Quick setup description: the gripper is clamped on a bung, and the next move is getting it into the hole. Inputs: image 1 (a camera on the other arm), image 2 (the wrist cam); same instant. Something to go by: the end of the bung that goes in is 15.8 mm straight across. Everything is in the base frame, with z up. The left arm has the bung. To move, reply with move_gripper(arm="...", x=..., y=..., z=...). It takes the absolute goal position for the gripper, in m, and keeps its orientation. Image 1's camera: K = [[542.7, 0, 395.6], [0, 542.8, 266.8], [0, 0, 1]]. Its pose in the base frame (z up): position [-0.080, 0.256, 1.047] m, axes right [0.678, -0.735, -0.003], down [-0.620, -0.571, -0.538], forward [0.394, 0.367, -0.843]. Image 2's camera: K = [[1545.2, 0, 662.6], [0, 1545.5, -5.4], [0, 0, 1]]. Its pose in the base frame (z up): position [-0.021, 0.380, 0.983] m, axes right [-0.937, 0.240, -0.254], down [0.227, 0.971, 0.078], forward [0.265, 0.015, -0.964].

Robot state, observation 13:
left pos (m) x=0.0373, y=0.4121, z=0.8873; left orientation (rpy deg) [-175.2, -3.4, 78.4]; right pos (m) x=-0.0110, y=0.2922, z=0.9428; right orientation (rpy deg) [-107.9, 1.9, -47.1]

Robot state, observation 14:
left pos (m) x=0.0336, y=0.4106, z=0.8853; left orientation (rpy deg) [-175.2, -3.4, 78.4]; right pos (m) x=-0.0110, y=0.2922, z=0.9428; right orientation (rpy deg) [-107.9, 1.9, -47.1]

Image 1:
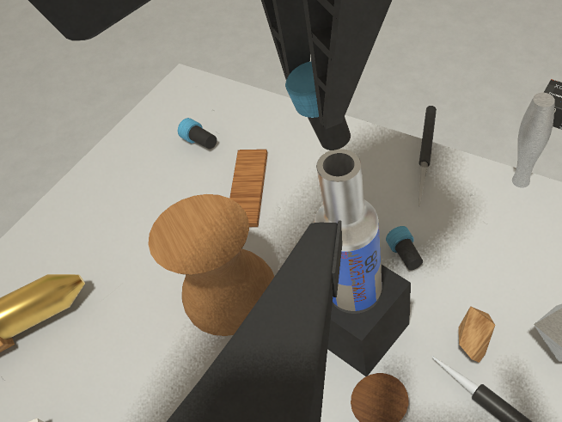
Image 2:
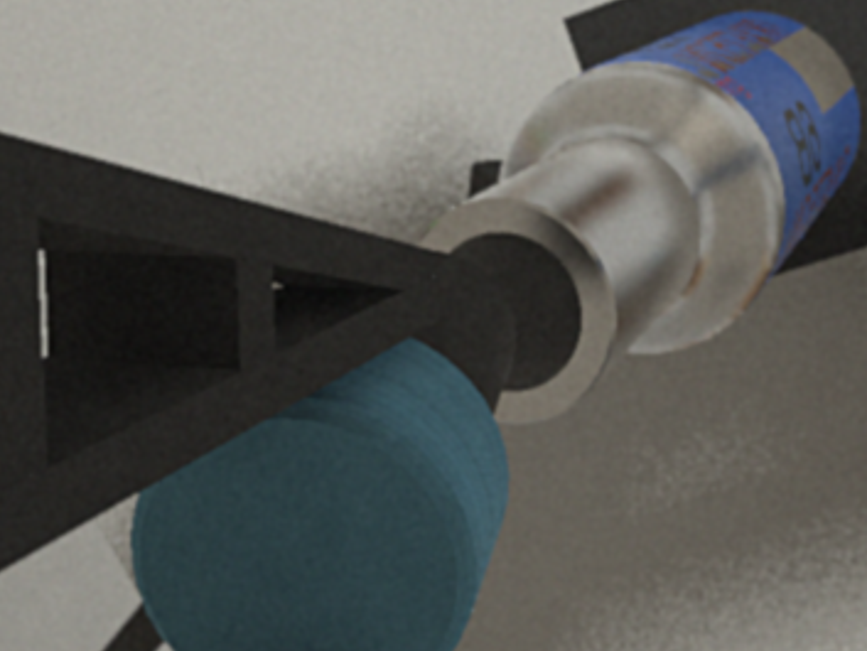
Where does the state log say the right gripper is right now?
x=-0.0110, y=0.2922, z=0.9428

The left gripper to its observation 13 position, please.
move_gripper(arm="left", x=0.0373, y=0.4121, z=0.8873)
